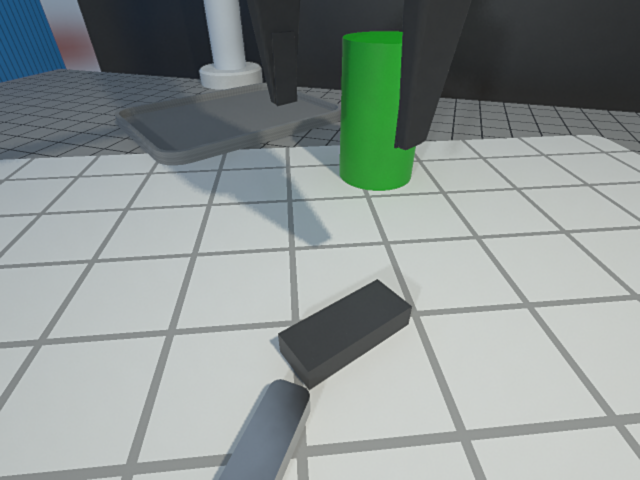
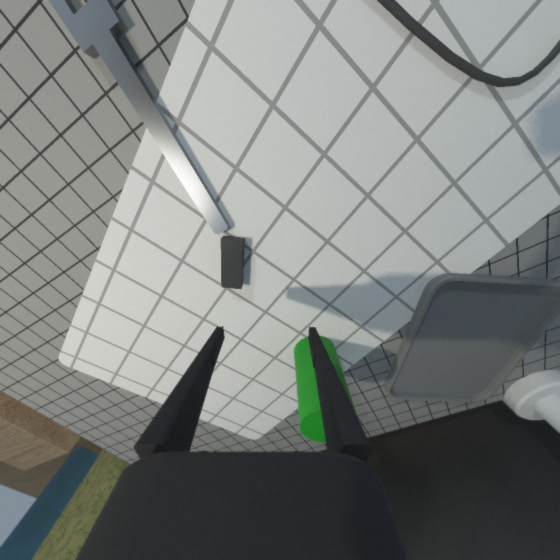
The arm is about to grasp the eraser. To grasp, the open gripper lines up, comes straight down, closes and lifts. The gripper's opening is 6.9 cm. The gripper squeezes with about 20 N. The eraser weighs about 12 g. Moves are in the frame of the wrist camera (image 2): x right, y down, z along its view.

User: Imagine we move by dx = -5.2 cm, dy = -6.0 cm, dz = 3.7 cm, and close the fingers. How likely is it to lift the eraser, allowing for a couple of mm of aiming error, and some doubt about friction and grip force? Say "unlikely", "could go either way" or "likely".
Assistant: unlikely

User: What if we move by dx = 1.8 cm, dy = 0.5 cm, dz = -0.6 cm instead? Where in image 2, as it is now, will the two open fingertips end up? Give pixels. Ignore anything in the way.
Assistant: [244, 339] and [332, 340]

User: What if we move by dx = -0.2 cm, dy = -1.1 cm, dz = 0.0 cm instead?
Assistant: [221, 318] and [305, 319]

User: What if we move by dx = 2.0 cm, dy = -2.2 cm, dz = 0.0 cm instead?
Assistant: [249, 304] and [333, 305]

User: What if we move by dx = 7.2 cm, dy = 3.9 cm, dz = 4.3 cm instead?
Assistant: [305, 359] and [372, 359]
